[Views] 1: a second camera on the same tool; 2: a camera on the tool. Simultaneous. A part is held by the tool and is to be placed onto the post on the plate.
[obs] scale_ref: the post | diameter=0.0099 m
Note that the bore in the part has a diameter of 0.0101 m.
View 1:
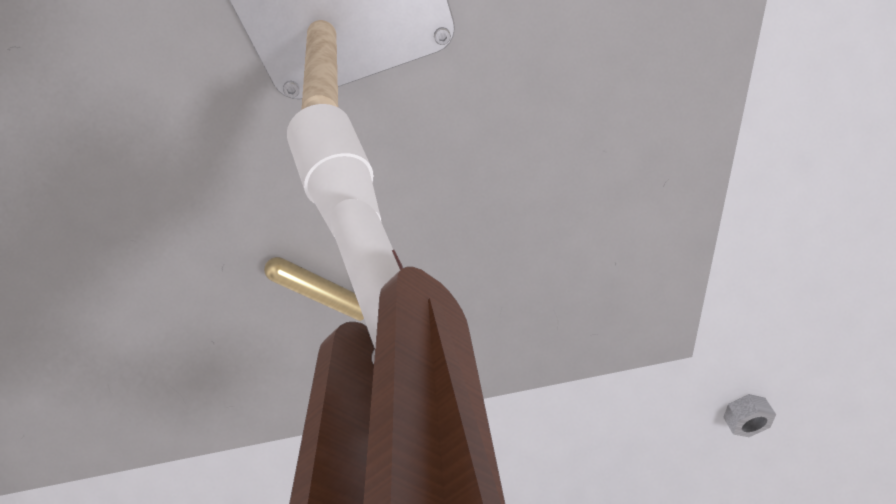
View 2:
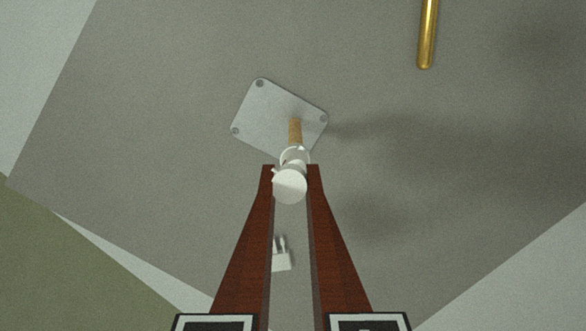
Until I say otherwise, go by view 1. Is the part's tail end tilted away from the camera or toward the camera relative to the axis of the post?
Away
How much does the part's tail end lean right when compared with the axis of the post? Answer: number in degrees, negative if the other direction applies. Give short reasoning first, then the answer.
Leading end at [319, 131]
50 mm back along its center line: [374, 271]
If it were straight, that would be at [316, 255]
The difference has a component of 60.2 px right
At about 4.99 px/mm, that's 60.2 / 4.99 = 12.1 mm
Its tail end leans asin(12.1 / 50) = 14° that way, so its leading end points left
Final answer: 14
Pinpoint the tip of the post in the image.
[319, 113]
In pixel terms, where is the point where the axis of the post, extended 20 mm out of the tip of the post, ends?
[319, 151]
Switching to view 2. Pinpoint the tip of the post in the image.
[295, 150]
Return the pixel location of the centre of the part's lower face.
[296, 156]
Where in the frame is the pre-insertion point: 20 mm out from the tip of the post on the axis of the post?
[296, 162]
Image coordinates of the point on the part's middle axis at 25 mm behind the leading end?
[294, 162]
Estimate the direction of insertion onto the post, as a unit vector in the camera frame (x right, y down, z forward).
[-0.01, -0.41, 0.91]
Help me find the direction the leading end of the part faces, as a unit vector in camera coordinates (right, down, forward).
[0.04, -0.16, 0.99]
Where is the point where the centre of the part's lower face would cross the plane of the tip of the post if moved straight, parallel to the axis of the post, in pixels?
[295, 150]
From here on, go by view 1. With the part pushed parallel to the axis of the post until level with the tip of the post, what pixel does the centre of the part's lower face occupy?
[319, 113]
